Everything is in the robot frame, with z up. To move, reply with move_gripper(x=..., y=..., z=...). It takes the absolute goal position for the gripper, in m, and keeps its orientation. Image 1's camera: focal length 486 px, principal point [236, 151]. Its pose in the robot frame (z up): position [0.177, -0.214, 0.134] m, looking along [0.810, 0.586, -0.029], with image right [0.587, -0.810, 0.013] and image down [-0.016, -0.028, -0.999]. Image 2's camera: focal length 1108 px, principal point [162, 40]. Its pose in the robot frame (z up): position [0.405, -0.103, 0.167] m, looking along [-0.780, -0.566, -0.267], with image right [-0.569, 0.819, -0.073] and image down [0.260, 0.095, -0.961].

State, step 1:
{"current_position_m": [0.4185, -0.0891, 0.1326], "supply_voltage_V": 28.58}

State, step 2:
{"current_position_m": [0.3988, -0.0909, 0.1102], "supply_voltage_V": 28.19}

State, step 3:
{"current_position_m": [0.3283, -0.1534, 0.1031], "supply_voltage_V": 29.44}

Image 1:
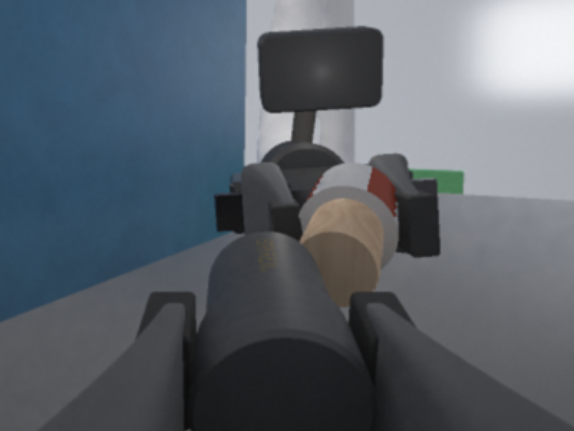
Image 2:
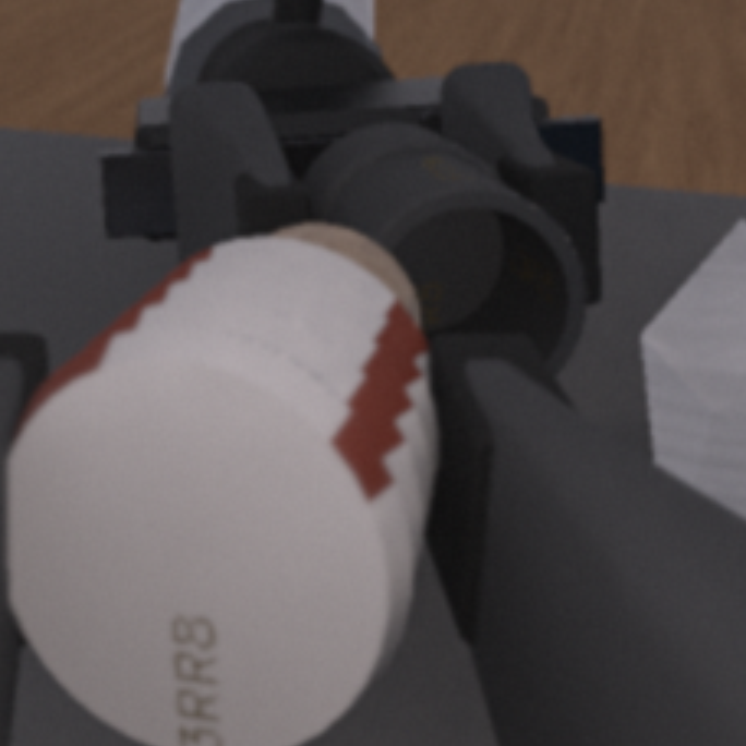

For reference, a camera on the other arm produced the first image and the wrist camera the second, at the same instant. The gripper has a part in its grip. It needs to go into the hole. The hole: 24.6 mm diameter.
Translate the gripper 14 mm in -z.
move_gripper(x=0.3283, y=-0.1534, z=0.0891)
